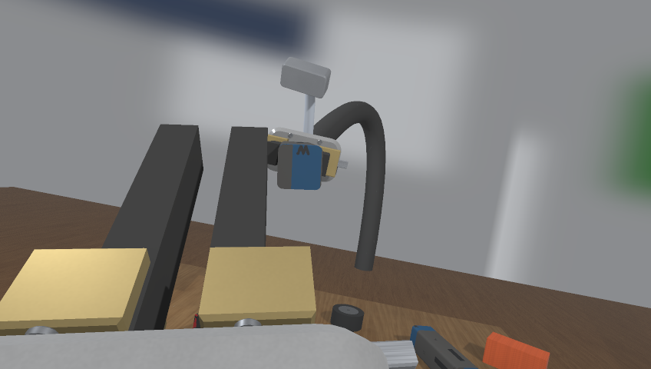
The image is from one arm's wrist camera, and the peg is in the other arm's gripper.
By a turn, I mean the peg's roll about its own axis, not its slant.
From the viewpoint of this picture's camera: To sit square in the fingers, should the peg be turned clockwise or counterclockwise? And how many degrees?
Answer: Clockwise, 10°

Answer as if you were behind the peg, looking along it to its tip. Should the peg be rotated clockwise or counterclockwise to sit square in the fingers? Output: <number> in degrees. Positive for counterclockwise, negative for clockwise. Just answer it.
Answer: 10

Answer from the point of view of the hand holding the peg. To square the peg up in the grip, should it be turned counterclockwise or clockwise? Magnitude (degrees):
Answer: Counterclockwise, 10°
